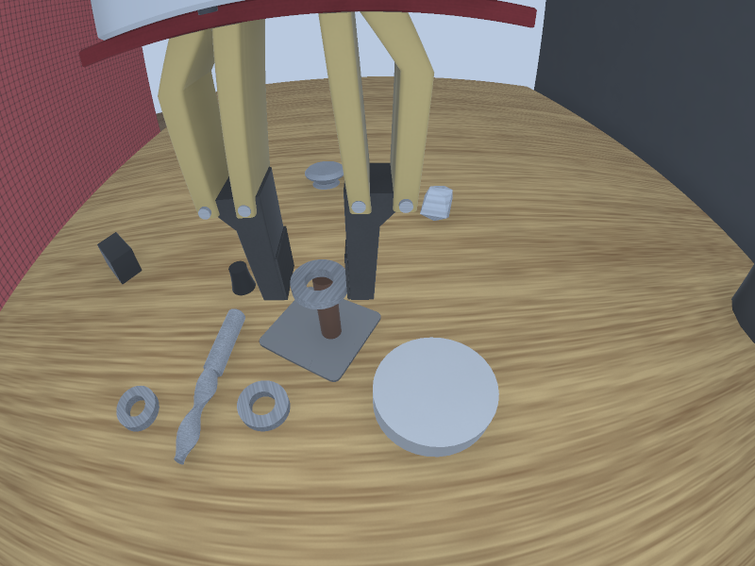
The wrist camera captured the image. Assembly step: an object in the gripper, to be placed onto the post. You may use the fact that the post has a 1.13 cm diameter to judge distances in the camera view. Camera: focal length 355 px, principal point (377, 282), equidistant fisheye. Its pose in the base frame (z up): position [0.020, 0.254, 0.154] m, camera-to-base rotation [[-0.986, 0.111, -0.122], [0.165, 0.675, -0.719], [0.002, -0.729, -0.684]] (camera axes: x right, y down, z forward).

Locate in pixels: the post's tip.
(323, 277)
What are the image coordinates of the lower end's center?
(320, 287)
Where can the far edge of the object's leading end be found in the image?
(317, 267)
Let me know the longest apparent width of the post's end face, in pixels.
24
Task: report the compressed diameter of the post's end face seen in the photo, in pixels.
16
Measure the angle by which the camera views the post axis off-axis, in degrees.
48
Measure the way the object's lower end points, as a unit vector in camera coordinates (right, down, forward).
[-0.01, 0.68, 0.73]
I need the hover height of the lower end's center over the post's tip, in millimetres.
2.3
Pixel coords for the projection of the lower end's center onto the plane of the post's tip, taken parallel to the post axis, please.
(320, 291)
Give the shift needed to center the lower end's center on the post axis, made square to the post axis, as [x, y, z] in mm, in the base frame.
[-1.9, -9.3, 0.0]
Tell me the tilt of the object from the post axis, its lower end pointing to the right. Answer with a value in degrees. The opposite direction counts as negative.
0
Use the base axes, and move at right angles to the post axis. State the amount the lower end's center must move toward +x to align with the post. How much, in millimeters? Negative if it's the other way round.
-1.9
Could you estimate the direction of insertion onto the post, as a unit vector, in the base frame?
[0.00, 0.00, -1.00]
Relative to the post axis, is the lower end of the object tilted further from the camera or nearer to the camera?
further
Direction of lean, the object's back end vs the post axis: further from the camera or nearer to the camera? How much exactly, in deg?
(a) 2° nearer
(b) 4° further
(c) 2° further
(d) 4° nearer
d
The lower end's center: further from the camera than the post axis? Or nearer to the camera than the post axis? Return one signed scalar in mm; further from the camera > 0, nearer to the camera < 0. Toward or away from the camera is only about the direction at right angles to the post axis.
-9.2
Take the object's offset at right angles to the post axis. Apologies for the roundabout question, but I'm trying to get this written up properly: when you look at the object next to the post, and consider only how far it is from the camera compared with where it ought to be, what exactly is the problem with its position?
It's too close to the camera
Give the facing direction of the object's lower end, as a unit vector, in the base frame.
[0.00, -0.07, -1.00]
